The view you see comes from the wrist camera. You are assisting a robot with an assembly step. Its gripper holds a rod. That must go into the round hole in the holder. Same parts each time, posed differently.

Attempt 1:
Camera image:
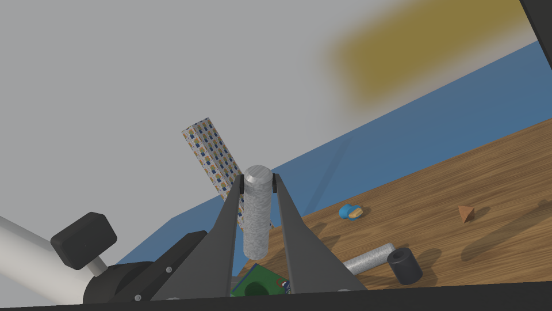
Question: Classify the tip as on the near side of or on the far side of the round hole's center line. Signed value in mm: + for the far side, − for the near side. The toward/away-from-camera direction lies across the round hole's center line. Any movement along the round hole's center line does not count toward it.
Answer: +10.4

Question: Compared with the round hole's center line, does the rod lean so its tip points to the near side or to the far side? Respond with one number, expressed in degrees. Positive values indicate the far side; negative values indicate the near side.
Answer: +3

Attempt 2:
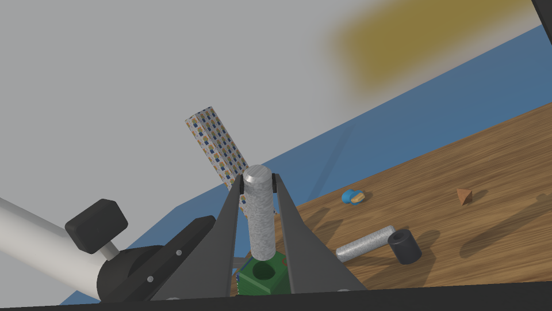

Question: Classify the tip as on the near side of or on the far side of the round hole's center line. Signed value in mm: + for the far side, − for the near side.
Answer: -6.2

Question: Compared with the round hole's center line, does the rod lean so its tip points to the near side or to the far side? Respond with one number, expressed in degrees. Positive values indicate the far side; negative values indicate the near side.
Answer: 0

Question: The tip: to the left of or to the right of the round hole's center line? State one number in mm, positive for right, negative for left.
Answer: +0.2

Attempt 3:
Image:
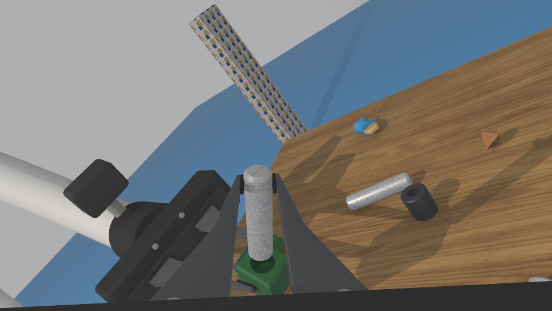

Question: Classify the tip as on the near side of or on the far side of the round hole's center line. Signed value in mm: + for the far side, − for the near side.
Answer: +3.0

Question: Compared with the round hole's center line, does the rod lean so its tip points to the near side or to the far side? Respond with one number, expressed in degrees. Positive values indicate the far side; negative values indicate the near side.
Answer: -14

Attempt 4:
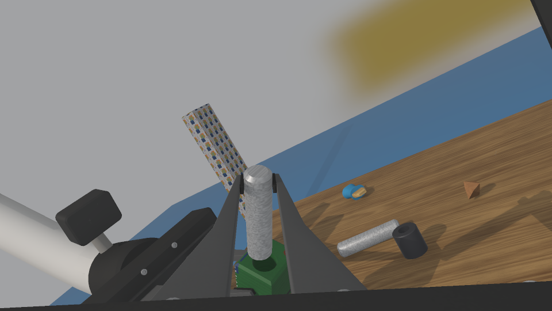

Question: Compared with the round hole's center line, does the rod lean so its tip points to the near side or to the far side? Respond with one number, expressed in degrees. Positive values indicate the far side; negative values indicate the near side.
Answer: +1

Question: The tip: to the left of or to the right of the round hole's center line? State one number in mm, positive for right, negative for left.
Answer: -2.7

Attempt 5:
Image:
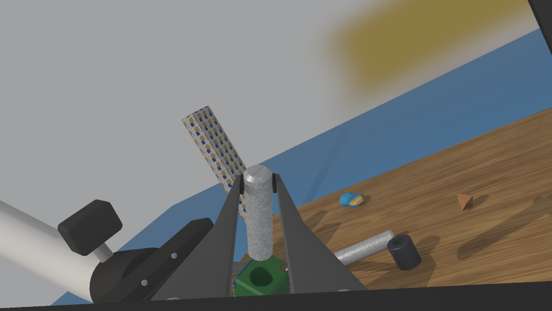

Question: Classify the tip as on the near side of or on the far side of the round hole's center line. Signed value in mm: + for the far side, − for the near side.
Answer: 0.0

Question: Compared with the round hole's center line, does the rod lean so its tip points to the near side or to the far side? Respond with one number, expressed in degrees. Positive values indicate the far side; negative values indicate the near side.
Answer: 0

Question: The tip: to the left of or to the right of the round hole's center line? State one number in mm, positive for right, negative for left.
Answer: 0.0

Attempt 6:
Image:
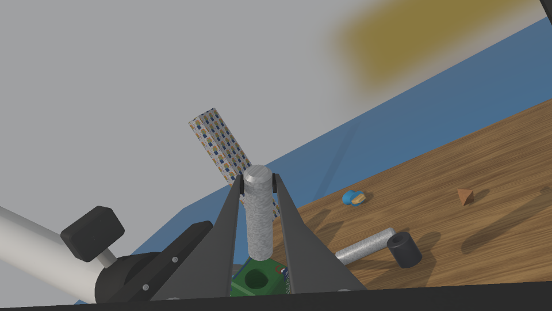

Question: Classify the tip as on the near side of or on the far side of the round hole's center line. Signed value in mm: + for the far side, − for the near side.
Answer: +0.5

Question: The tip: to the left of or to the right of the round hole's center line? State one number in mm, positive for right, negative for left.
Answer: +4.0

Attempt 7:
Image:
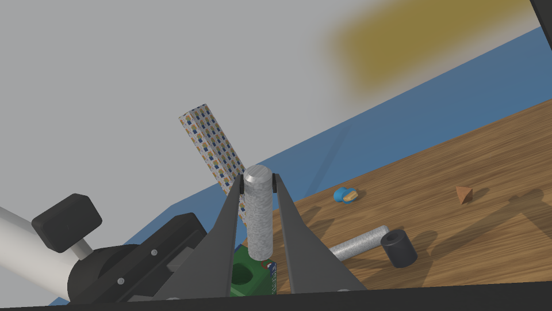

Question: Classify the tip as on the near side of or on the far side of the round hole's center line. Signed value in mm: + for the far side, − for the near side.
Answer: +11.3

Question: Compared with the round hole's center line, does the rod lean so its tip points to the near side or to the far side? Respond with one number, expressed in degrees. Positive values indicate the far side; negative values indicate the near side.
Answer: 0

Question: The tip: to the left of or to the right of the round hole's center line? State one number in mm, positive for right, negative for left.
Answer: +12.3

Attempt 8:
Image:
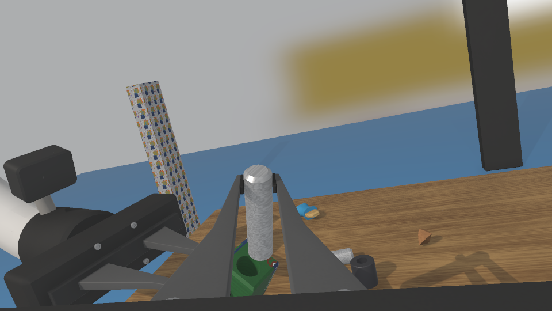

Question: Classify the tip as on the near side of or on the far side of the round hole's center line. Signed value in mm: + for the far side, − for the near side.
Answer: +1.1

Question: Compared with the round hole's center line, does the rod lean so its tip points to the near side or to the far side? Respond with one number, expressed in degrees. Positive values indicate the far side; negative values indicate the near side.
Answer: +6

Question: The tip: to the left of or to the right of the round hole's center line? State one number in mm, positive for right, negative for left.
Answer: +3.4
